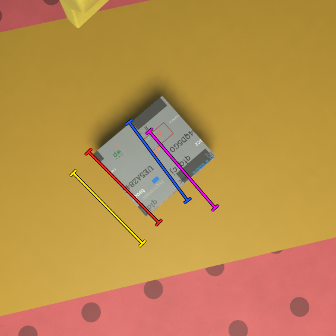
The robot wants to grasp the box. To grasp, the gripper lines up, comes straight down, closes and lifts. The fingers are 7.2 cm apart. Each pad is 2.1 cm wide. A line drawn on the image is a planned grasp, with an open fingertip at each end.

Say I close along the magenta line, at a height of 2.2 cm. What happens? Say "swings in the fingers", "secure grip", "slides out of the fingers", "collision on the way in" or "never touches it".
collision on the way in
